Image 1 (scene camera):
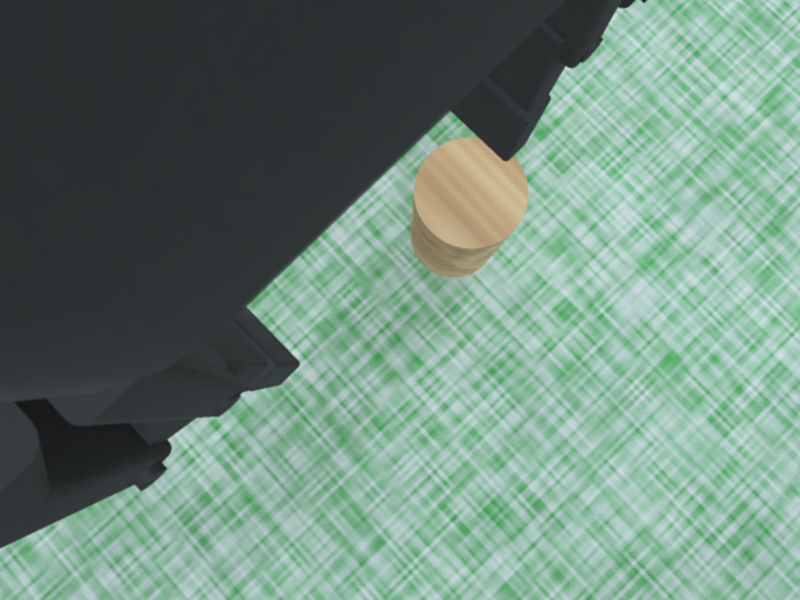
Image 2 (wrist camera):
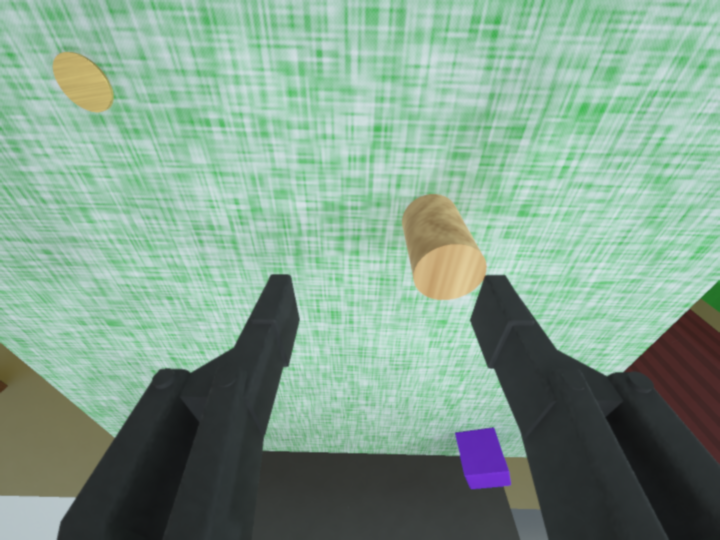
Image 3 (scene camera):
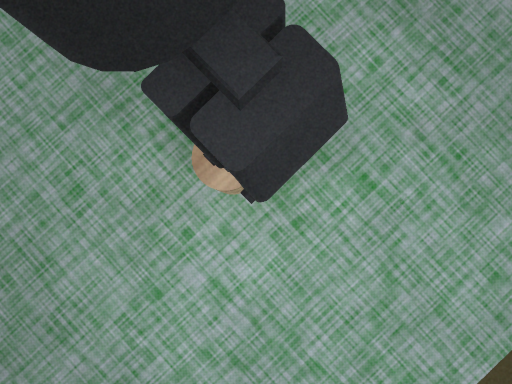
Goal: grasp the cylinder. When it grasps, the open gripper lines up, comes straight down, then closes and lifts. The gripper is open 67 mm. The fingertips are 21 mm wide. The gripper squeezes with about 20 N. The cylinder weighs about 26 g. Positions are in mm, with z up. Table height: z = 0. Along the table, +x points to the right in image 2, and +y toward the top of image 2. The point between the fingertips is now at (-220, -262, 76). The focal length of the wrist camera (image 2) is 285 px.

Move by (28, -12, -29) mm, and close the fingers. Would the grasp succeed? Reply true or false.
true

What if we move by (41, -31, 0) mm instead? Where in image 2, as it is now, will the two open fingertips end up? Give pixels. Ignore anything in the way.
(398, 350) and (552, 351)

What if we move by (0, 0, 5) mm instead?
(293, 308) and (480, 308)
